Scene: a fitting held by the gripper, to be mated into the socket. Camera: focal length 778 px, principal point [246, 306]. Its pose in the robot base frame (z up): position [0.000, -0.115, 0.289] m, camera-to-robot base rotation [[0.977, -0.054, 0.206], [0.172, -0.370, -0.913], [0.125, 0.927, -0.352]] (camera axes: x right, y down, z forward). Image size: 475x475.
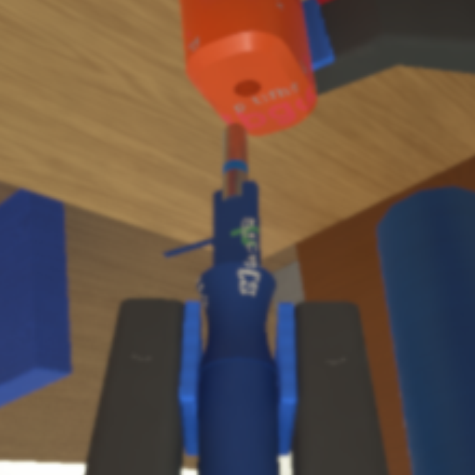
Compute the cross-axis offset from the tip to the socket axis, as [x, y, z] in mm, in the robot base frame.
[3.3, -0.1, 0.1]

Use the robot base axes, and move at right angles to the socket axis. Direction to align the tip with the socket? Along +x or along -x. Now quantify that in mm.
+x, 3 mm

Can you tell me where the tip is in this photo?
[235, 130]

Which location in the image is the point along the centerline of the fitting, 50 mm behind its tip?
[237, 368]

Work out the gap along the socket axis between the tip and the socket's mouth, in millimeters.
9 mm

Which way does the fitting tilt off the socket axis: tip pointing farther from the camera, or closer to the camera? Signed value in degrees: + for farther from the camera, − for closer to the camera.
14

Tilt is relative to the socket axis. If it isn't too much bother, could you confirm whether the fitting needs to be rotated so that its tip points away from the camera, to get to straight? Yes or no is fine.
No

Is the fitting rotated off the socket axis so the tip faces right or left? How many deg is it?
right, 4°

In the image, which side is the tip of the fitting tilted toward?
Right

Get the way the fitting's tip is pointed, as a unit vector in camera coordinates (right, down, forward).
[-0.02, -0.83, 0.56]

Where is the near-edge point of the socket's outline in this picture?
[246, 80]

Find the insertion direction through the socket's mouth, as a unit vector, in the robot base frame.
[0.02, 0.01, -1.00]

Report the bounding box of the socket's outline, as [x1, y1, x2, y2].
[233, 80, 261, 96]

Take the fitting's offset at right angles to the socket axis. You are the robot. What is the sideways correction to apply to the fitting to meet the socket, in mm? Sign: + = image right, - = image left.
+3 mm

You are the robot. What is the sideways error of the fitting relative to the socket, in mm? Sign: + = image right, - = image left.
-3 mm

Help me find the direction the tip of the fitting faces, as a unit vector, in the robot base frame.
[0.14, -0.21, -0.97]

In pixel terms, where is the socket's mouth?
[247, 88]

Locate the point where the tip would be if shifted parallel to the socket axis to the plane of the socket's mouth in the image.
[230, 87]

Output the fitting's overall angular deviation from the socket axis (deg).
15°
